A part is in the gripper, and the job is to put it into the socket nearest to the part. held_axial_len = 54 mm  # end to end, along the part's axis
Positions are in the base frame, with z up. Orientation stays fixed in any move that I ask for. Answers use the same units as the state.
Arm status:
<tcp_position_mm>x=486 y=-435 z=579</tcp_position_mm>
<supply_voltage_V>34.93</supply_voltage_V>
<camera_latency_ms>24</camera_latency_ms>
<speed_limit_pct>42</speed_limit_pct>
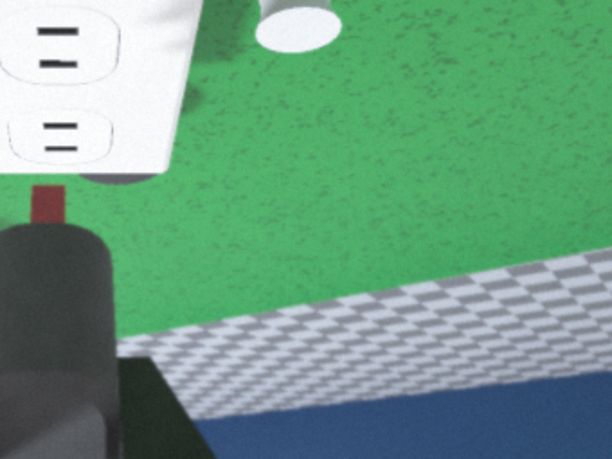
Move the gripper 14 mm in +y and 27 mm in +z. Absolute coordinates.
x=486 y=-421 z=606
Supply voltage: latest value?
34.93 V
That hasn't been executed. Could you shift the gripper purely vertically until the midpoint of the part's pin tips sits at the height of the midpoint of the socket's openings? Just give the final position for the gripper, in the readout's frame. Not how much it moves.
x=486 y=-435 z=544
